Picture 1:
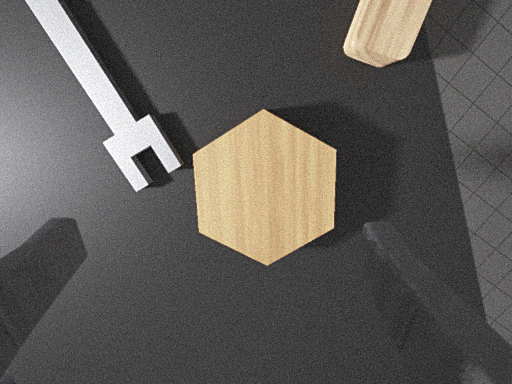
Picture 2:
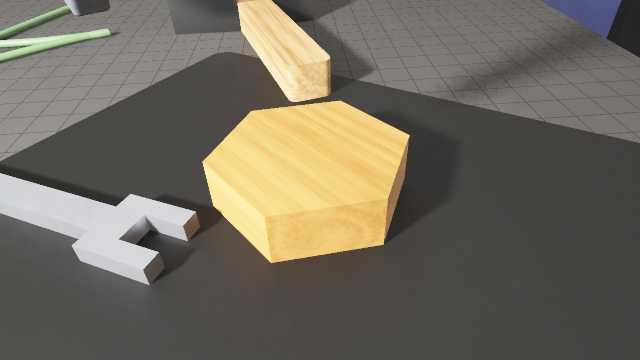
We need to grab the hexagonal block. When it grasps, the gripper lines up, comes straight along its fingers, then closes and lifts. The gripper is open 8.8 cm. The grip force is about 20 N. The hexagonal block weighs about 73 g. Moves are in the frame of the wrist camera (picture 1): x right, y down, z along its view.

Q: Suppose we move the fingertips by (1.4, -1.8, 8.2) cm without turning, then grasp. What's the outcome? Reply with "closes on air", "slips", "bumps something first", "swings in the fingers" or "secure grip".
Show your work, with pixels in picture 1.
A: Open fingertips: (187, 185) and (336, 187)
Their height above the table: 1.2 cm
Way in: clear.
The fingers overlap it by 1.4 cm from their tips.
Width at the pads: 7.6 cm
Once gripped, the pads press on it head-on.
Weight: about 73 g
Center of mass: (264, 187)
The pads can hold that.
Answer: secure grip

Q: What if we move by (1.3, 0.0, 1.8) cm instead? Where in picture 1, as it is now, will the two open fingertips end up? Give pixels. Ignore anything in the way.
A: (144, 230) and (377, 233)

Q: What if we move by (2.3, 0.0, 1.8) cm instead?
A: (172, 230) and (403, 233)

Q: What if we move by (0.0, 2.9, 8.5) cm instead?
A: (164, 264) and (310, 266)

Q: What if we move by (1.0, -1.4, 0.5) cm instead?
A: (121, 193) and (384, 197)
